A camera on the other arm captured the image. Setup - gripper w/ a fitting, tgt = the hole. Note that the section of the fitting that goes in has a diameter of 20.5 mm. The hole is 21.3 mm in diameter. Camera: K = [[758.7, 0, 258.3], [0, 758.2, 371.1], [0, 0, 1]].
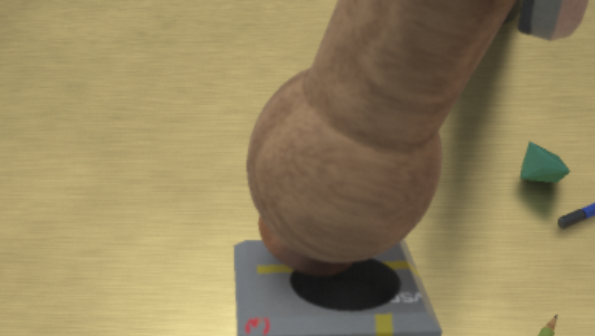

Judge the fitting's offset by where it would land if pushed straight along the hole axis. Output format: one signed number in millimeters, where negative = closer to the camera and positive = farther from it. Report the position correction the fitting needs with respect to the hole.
-7.3

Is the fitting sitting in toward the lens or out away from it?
out

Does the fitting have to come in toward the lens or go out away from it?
in

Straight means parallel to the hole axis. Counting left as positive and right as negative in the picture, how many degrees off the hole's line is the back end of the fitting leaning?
-19°

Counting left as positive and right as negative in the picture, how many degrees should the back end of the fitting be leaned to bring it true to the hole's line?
19°

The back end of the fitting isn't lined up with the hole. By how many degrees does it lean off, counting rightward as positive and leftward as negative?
+19°

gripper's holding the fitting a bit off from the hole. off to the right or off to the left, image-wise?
to the left

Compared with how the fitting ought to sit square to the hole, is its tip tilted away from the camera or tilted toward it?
Away from the camera

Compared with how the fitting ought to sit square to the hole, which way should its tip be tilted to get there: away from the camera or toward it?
Toward it
